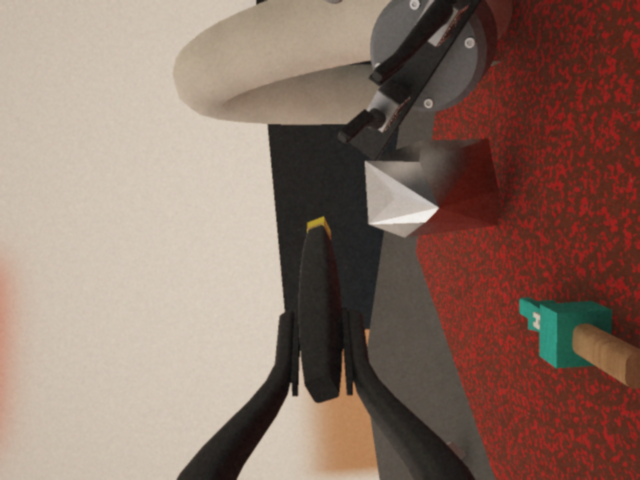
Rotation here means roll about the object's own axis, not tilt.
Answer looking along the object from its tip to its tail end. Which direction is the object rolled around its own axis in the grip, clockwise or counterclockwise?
clockwise
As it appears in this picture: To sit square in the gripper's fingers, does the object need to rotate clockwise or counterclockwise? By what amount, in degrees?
22.2 degrees clockwise
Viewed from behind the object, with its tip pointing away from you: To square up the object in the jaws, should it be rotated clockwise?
yes
